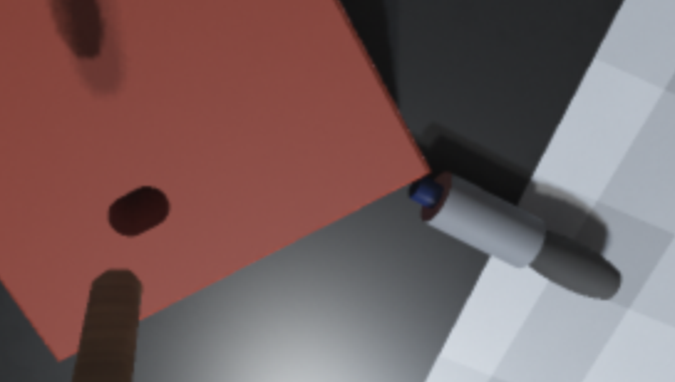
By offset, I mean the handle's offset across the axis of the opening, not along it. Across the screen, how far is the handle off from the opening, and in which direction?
1.6 mm to the left
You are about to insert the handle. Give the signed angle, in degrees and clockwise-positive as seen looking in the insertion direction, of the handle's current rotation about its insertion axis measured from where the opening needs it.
+29°
